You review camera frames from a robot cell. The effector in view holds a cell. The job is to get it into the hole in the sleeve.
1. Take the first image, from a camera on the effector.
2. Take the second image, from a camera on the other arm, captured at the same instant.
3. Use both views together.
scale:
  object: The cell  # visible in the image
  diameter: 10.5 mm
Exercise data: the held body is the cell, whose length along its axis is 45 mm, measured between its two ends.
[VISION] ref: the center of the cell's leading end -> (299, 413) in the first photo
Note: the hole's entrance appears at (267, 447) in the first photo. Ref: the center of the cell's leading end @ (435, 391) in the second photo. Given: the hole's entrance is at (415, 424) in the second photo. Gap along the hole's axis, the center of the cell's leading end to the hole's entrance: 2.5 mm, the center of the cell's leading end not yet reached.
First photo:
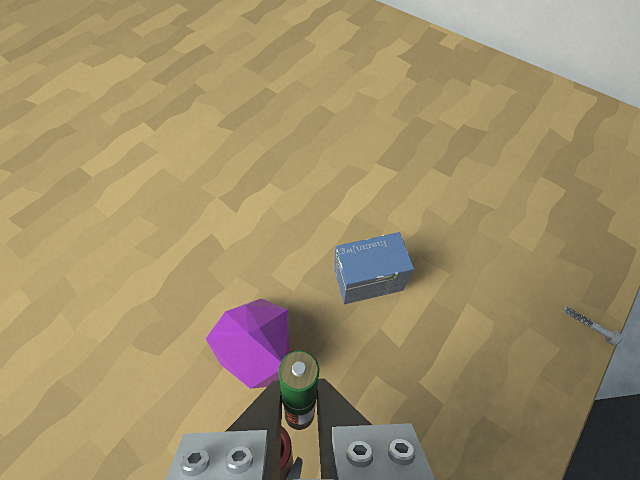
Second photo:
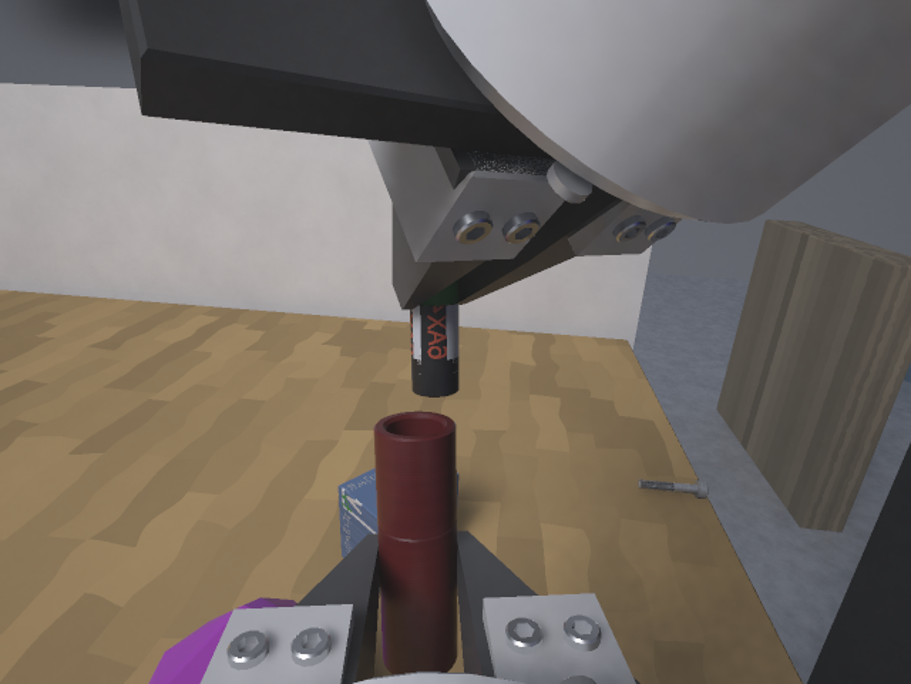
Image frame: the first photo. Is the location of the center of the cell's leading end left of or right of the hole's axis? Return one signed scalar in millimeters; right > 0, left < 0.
10.4

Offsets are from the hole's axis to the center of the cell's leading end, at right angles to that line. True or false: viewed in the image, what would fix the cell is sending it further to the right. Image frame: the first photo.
False

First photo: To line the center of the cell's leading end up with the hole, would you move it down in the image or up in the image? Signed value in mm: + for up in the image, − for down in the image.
-10.2

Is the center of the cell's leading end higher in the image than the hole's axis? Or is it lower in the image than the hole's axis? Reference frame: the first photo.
higher

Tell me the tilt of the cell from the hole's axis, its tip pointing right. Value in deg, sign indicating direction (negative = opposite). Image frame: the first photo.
0

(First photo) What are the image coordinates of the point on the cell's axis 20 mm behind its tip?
(299, 397)

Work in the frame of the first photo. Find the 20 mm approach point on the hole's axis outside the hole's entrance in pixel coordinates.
(262, 435)

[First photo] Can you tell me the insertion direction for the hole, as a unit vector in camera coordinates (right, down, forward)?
[-0.04, 0.62, 0.78]

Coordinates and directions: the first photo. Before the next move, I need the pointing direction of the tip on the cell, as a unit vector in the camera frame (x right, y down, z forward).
[-0.04, 0.62, 0.78]

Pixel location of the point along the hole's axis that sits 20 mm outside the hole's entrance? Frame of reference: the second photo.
(412, 323)

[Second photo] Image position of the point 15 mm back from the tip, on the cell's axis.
(434, 324)

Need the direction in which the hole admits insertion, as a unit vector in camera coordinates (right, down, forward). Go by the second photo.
[0.01, 0.98, 0.20]

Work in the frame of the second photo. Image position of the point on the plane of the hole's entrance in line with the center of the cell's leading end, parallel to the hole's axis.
(435, 401)

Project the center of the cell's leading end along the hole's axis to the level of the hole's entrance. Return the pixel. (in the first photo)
(299, 415)

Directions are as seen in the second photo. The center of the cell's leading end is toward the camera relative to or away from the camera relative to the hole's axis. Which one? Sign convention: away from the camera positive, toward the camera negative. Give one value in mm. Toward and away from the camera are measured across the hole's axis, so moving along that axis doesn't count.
13.9

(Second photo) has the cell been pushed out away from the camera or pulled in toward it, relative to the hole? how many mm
pushed out away from the camera, 13.9 mm
